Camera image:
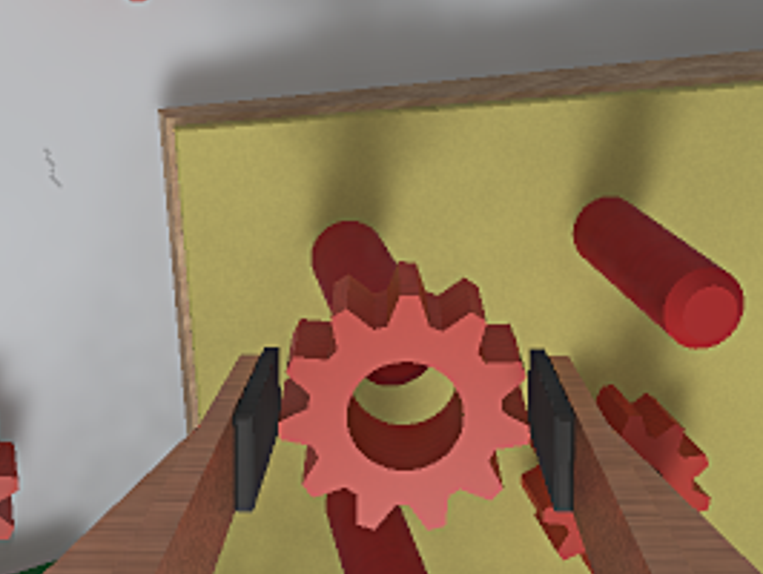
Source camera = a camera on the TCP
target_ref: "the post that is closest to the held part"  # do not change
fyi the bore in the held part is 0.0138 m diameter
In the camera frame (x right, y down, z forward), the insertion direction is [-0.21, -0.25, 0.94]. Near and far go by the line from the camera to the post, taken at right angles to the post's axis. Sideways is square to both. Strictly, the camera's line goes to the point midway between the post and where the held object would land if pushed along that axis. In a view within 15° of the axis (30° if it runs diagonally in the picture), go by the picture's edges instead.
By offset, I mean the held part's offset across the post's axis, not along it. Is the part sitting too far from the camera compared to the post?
Yes

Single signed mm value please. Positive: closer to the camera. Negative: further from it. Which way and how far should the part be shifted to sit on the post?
1

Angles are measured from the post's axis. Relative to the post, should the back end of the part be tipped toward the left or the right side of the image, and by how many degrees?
Toward the right side, 9 degrees

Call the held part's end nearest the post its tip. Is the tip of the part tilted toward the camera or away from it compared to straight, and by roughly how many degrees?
Away from the camera, 5°

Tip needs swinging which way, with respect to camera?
Toward the camera.
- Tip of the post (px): [397, 349]
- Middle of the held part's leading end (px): [403, 374]
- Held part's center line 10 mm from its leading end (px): [404, 406]
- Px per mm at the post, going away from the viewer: 7.0
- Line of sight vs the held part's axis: 22°
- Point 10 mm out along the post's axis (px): [413, 379]
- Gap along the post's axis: 5 mm
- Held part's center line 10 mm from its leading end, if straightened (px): [420, 406]
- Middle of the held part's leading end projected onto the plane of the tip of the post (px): [396, 360]
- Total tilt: 11°
